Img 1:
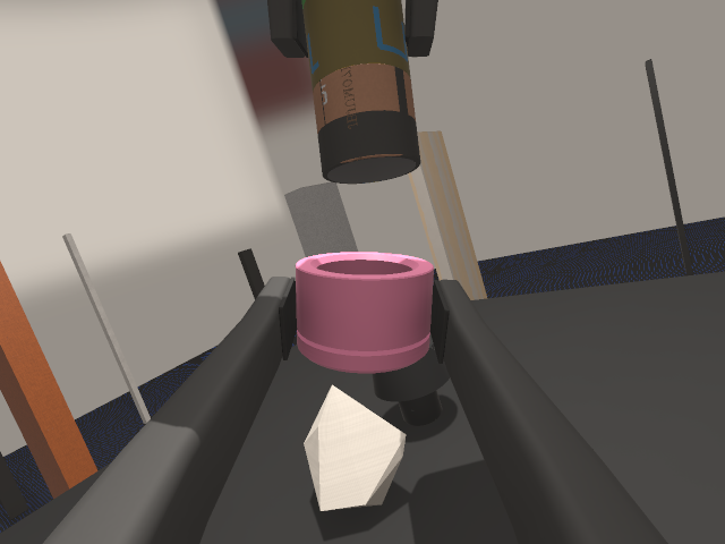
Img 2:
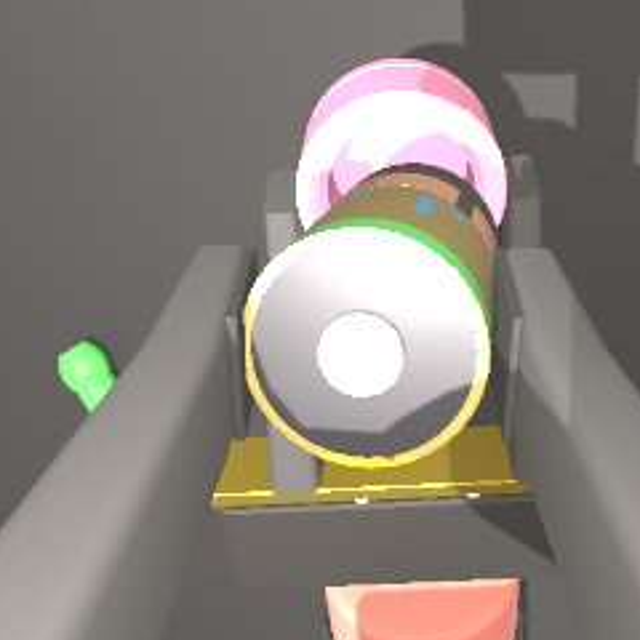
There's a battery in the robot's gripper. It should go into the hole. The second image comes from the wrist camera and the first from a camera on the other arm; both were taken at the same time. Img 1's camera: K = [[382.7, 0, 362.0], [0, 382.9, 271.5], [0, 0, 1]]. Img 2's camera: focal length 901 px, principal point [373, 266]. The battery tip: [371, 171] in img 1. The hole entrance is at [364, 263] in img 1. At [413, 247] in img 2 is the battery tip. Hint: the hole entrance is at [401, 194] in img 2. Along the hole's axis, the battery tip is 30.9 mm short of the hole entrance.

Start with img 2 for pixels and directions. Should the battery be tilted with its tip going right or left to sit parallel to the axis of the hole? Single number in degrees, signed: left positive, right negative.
+8
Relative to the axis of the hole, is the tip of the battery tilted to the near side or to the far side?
far side
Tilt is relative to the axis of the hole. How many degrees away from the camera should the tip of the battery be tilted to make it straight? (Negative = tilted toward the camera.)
-13°
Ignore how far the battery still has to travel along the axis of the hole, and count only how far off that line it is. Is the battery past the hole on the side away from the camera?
No
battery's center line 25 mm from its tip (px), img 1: [362, 97]
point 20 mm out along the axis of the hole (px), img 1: [365, 204]
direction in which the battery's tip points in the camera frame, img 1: [0.12, 0.99, -0.01]
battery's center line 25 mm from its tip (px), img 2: [397, 280]
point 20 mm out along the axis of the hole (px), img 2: [403, 231]
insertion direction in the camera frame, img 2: [0.00, -0.45, 0.89]
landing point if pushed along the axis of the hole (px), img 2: [408, 188]
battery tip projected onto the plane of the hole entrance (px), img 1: [369, 262]
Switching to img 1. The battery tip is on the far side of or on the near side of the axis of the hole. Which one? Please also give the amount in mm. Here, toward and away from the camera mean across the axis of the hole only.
1.5 mm to the far side
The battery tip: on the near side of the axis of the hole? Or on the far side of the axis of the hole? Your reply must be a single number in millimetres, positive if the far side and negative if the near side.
+1.5
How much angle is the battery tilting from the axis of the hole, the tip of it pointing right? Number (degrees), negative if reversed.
+8
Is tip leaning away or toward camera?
toward
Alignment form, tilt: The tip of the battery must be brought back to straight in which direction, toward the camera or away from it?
The tip must be brought back 13° away from the camera.
